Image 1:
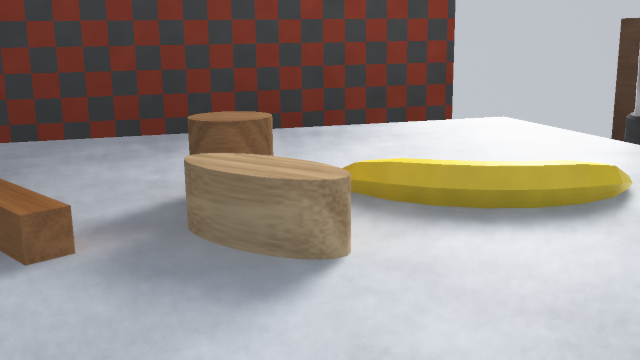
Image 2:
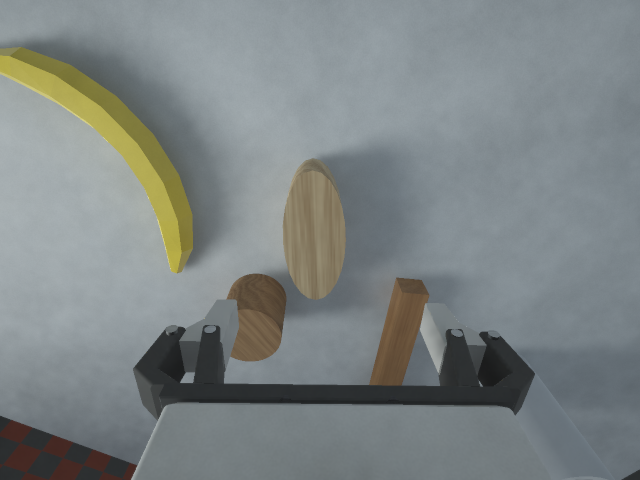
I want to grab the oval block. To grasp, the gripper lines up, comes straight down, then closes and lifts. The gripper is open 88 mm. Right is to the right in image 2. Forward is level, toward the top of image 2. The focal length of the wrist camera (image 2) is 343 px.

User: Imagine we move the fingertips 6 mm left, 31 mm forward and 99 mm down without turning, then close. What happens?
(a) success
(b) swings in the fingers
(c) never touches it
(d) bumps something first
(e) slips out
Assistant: a

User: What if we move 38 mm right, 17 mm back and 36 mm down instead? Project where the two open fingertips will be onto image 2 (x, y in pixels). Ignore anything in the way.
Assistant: (317, 299) and (464, 301)

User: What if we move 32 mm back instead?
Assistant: (244, 364) and (414, 366)

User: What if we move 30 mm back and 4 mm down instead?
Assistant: (245, 356) and (413, 358)

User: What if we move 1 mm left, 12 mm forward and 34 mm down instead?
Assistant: (246, 258) and (406, 261)

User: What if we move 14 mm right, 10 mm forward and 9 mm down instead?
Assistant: (268, 284) and (448, 288)

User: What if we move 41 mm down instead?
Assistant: (252, 269) and (402, 272)

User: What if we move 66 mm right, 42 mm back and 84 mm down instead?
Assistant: (355, 288) and (471, 290)

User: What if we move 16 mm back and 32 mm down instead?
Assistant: (252, 302) and (403, 304)
